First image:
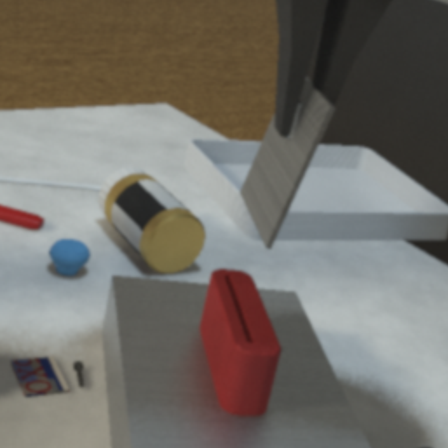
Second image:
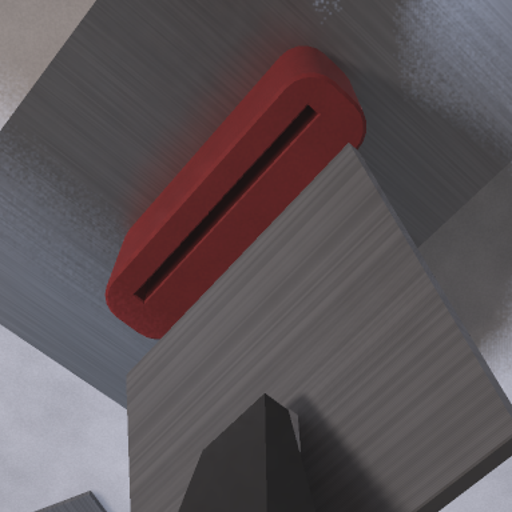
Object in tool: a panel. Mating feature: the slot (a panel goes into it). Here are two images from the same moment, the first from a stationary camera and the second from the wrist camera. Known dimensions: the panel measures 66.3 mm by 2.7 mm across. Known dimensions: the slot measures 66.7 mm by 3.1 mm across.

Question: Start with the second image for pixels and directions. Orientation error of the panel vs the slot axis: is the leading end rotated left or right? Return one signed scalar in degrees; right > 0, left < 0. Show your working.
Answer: Leading end at (233, 270)
30 mm back along its center line: (257, 368)
If it were straight, that would be at (228, 350)
The difference has a component of 30.5 px right
At about 6.1 px/mm, that's 30.5 / 6.1 = 5.0 mm
Its tail end leans asin(5.0 / 30) = 10° that way, so its leading end points left
Answer: -10

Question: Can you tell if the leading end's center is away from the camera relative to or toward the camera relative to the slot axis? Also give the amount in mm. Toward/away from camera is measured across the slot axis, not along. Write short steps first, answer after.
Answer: The second image: leading end at (233, 270), slot at (221, 210)
The first image: leading end at (254, 219), slot at (238, 306)
Let g be the gap along the axis, d the offset away from the second image's camera, and s the offset to the right in the second image
s ≈ 4.0 mm
In the second image it looks 11.4 mm out along the axis: 0.37 g + 0.93 d - 0.03 s = 11.4
In the first image it looks 43.2 mm out along the axis: 0.88 g - 0.29 d + 0.37 s = 43.2
Solving: g = 45.5 mm, d = -5.7 mm
Answer: Toward, 5.7 mm

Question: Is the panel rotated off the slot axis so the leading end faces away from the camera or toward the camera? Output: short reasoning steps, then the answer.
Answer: Leading end at (233, 270)
30 mm back along its center line: (257, 368)
If it were straight, that would be at (228, 350)
The difference has a component of 17.4 px away from the camera
At about 5.16 px/mm, that's 17.4 / 5.16 = 3.4 mm
Its tail end leans asin(3.4 / 30) = 7° that way, so its leading end points toward the camera
Answer: Toward

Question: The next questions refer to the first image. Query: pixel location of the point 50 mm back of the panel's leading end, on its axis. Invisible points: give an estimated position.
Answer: (294, 129)

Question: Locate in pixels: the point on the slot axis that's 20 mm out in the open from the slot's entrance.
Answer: (246, 271)

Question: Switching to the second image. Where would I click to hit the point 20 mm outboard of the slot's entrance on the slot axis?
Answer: (217, 242)

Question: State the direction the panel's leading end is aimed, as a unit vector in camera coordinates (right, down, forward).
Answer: [-0.15, -0.59, 0.79]

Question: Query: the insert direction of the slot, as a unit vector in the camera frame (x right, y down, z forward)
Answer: [0.00, -0.49, 0.87]

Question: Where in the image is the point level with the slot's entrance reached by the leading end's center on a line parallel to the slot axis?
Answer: (239, 190)

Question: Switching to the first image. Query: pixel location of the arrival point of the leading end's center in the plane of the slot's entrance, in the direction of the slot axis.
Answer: (236, 299)
